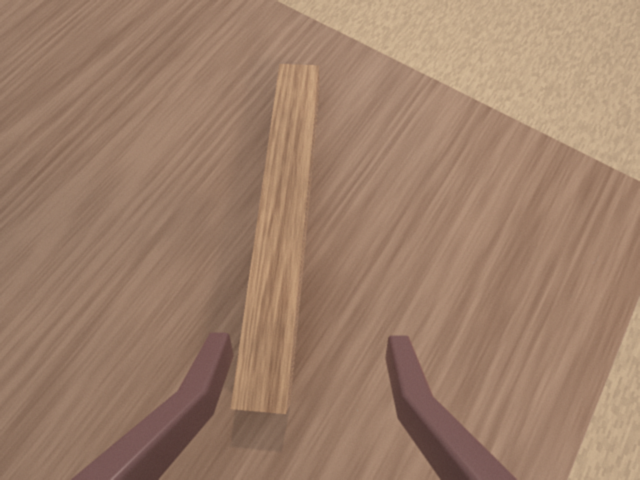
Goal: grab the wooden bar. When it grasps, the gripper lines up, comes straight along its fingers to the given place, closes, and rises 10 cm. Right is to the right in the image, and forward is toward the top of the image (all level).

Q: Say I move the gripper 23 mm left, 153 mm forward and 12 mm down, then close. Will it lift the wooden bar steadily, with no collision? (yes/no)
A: no
